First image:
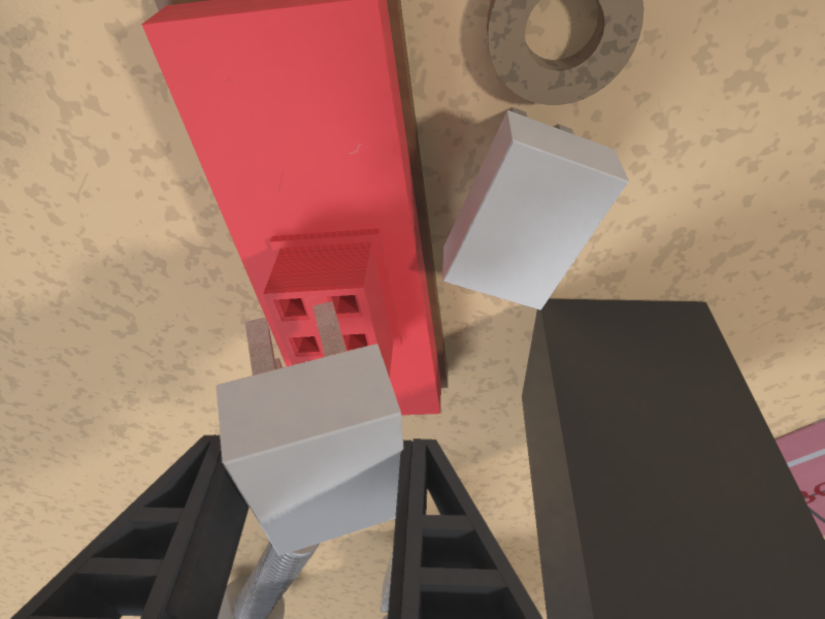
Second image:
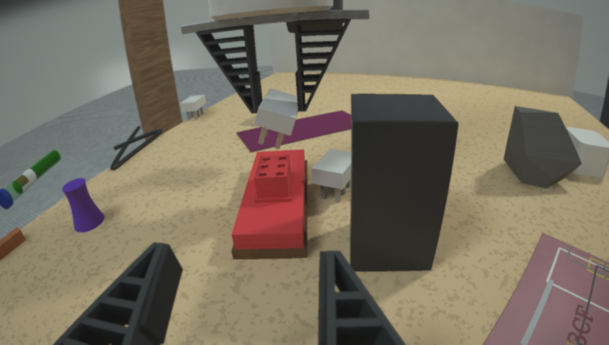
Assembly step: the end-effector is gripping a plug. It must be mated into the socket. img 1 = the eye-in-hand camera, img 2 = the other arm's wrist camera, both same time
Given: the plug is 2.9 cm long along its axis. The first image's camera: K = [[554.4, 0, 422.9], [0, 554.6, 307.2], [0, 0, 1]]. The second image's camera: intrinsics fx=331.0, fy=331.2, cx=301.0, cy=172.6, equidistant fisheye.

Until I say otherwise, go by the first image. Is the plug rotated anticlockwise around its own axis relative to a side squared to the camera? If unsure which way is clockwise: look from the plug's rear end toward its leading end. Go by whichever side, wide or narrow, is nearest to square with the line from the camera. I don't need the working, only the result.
yes
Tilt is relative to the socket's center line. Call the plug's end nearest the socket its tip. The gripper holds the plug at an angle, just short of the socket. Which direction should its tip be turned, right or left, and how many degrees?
Right, 21 degrees
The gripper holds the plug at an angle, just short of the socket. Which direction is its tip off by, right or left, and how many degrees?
Left, 21 degrees
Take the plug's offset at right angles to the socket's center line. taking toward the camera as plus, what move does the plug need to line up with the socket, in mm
-13 mm
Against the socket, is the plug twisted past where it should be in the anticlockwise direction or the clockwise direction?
clockwise
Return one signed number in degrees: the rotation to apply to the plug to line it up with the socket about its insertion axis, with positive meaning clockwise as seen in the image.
-5
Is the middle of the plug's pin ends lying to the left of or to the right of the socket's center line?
left
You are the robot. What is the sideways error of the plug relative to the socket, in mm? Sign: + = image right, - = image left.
-5 mm
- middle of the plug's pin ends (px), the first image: (302, 357)
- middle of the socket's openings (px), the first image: (330, 345)
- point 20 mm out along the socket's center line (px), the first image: (315, 415)
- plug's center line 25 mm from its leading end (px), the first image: (327, 471)
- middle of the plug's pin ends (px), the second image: (272, 137)
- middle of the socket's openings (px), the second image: (272, 165)
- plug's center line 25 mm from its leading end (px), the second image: (280, 107)
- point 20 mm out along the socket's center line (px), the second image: (269, 139)
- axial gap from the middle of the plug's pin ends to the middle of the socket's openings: 16 mm
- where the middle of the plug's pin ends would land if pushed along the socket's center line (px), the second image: (274, 157)
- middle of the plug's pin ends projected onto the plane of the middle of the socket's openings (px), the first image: (317, 302)
